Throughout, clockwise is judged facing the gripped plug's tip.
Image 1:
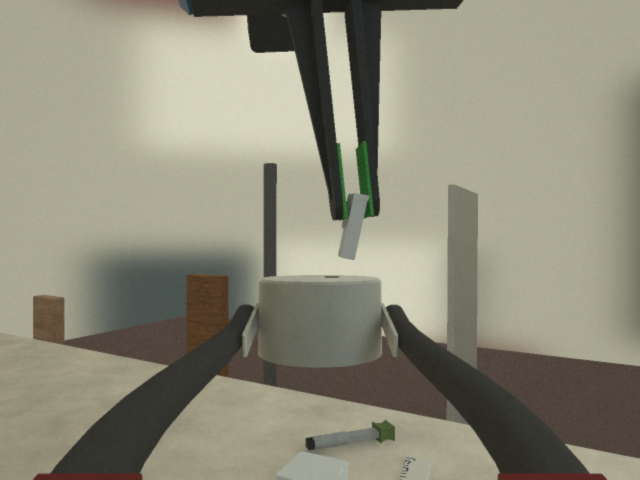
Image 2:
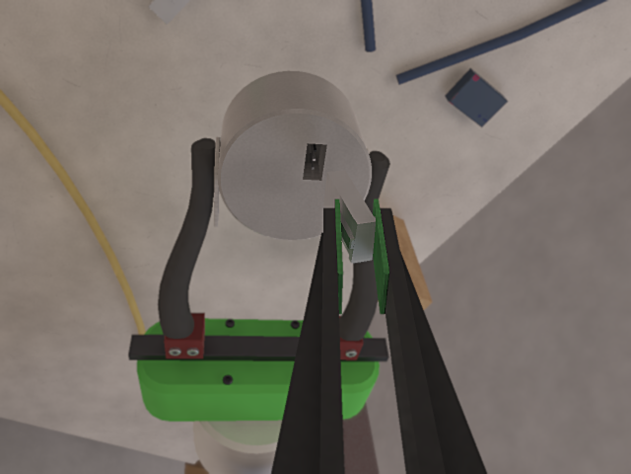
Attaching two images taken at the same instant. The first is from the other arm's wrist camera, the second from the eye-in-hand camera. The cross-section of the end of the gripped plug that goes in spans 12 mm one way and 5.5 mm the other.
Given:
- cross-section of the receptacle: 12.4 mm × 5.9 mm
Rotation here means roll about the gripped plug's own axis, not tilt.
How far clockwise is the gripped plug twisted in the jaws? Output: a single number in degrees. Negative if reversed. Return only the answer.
-5
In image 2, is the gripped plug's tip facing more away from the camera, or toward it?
away
